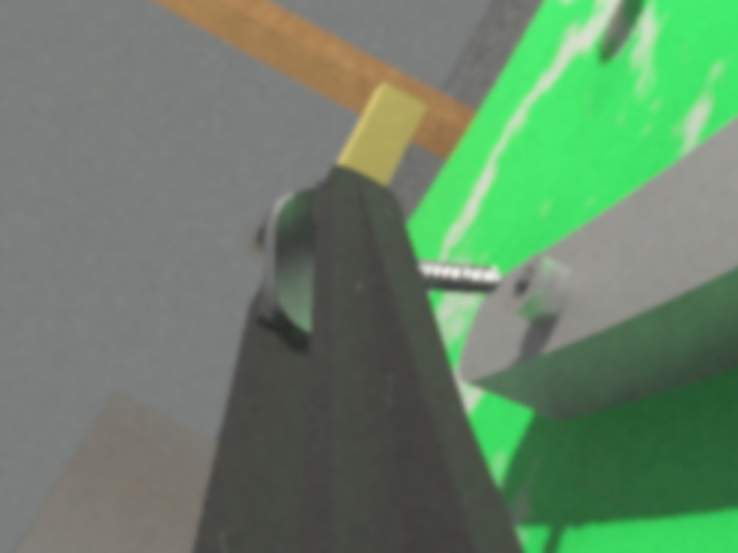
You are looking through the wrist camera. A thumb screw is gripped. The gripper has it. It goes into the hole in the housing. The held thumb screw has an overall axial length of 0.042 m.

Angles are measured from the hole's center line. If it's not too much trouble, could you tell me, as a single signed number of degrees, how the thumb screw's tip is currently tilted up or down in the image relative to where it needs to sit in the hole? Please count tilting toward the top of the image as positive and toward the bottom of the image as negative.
+14.1°
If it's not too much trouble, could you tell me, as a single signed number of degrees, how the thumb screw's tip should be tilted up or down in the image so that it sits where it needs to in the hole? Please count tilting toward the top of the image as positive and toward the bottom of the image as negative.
-14.1°
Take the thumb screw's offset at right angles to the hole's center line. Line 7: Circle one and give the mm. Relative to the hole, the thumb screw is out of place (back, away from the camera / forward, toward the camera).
Back, away from the camera, 3.5 mm
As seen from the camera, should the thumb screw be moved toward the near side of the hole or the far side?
near
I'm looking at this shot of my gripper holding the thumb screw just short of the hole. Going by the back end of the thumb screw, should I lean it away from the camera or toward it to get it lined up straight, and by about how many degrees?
Away from the camera, 29.2°
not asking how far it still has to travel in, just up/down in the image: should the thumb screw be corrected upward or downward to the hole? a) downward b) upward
b
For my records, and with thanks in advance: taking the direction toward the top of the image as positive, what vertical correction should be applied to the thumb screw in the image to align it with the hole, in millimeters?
+1.9 mm
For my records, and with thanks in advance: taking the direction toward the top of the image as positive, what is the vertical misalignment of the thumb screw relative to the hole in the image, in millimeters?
-1.9 mm
